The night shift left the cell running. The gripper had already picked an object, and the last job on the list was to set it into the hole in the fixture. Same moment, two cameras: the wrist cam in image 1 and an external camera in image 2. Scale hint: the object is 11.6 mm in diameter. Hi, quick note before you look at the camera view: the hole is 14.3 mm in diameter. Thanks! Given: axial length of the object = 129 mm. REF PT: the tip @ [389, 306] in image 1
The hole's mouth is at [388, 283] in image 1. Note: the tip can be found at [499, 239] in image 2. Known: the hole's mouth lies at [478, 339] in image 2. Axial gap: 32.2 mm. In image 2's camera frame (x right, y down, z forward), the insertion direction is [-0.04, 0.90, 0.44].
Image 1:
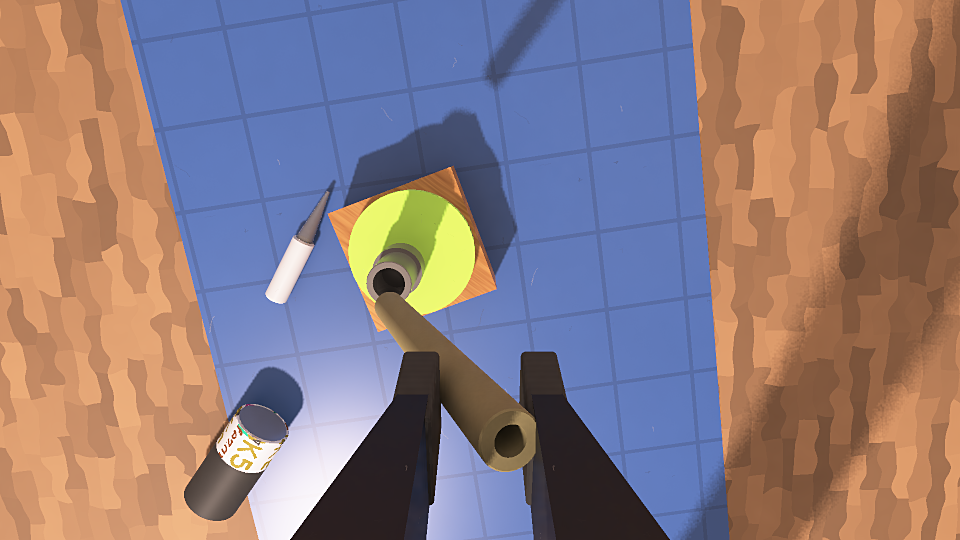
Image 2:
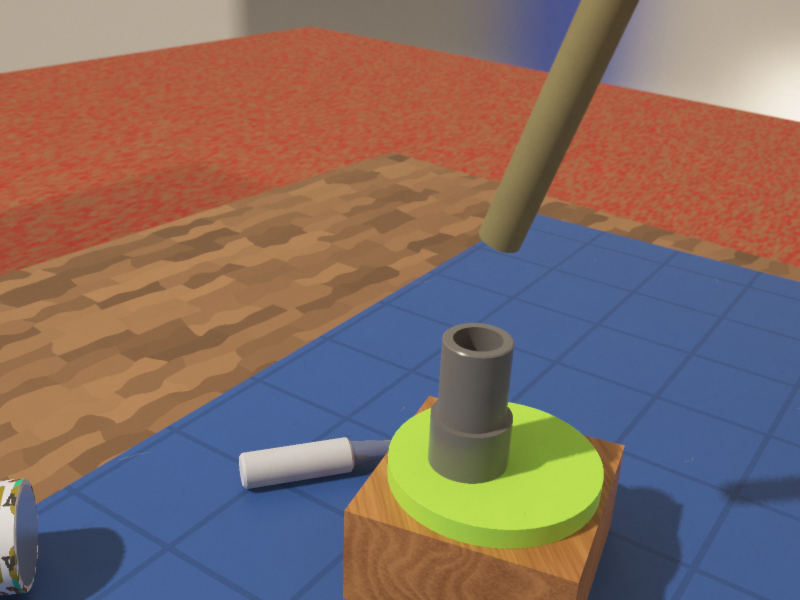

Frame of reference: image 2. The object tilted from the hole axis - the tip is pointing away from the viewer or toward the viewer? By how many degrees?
8° away
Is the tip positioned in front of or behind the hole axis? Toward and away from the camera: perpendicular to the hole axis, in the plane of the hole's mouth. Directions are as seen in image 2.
in front
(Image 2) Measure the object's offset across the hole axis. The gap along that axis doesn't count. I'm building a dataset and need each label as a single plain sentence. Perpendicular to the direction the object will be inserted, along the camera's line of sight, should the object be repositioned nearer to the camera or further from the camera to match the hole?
It should be repositioned further from the camera.
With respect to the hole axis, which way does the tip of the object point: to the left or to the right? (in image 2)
left
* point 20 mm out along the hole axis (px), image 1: [381, 294]
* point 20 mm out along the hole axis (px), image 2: [484, 274]
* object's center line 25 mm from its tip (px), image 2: [537, 157]
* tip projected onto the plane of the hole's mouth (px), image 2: [489, 347]
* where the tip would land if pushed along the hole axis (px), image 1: [400, 287]
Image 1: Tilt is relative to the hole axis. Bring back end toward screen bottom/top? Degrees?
Toward screen bottom, 4°
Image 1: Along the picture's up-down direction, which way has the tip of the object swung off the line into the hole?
Downward
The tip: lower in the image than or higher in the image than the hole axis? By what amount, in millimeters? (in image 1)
2 mm lower
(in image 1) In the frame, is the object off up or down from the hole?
down
